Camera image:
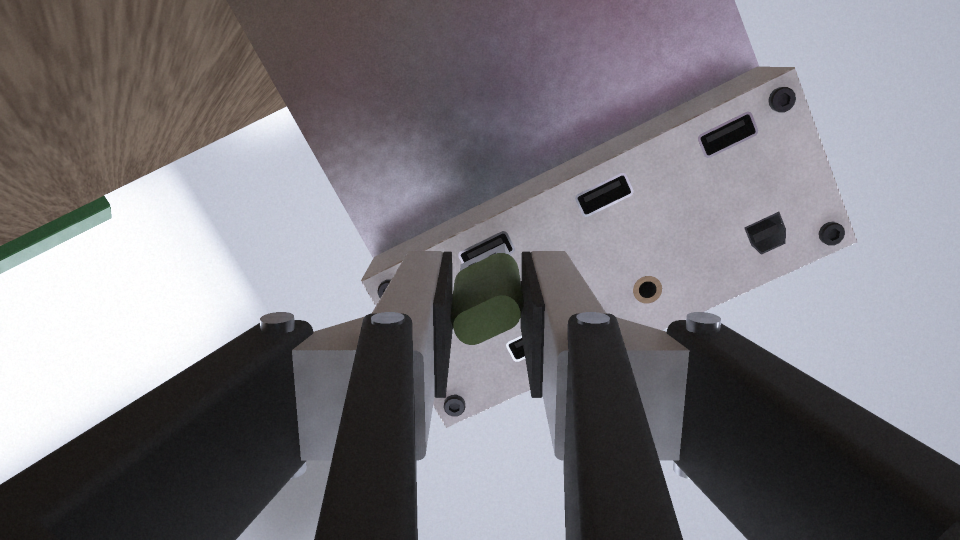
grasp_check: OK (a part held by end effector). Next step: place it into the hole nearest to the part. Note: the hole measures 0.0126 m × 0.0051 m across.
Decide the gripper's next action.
It's lined up and straight, so guide it straight in.
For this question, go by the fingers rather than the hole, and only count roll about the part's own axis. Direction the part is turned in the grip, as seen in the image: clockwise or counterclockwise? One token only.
counterclockwise
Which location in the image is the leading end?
x=486, y=261
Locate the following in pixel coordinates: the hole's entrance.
x=486, y=252
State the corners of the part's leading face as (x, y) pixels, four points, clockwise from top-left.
x=460, y=264, x=504, y=242, x=512, y=258, x=468, y=280
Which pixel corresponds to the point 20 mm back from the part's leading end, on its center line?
x=486, y=287
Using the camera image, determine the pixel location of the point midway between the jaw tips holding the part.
x=486, y=289
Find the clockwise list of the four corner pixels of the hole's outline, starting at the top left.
x=459, y=254, x=504, y=232, x=513, y=250, x=468, y=271
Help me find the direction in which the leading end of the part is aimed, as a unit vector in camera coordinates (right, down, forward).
[0.01, -0.29, 0.96]
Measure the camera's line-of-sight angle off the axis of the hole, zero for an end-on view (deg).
15
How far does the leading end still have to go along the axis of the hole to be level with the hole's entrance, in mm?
8 mm
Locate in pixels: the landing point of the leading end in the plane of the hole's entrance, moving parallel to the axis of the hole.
x=486, y=252
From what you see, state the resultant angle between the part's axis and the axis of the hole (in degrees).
0
